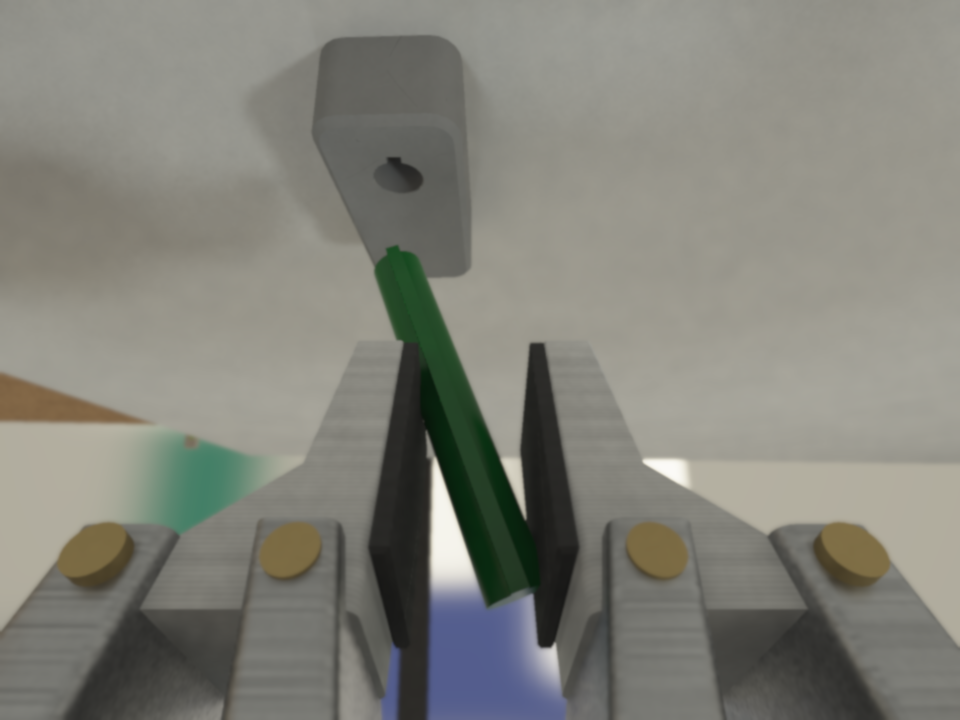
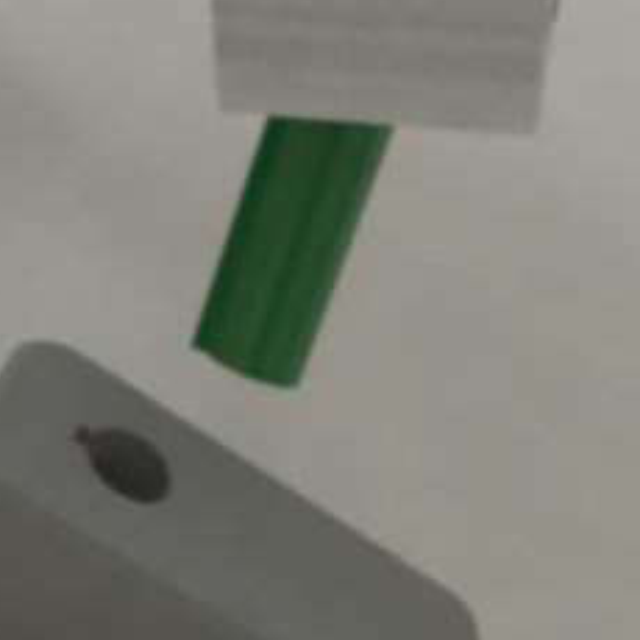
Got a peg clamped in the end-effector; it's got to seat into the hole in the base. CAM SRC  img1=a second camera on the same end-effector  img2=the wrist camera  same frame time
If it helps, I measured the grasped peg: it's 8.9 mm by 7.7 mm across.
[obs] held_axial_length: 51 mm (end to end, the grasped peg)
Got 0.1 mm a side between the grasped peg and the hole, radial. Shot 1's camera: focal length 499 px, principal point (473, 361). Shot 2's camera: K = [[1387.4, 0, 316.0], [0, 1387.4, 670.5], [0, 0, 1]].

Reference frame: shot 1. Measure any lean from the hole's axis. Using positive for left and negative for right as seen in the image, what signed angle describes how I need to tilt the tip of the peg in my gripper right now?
-17°

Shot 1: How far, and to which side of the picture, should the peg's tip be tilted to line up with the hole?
17° to the right

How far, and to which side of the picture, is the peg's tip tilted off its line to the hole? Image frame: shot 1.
17° to the left

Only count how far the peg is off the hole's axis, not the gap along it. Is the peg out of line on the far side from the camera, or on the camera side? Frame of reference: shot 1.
On the far side from the camera, 3.1 mm.

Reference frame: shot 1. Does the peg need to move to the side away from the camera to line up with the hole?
No

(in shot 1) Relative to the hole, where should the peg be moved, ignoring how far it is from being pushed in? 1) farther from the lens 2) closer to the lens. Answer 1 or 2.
2

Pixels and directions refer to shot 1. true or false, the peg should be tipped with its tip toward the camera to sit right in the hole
true

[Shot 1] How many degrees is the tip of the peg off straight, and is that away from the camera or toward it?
19°, away from the camera

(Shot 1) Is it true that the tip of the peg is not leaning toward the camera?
Yes
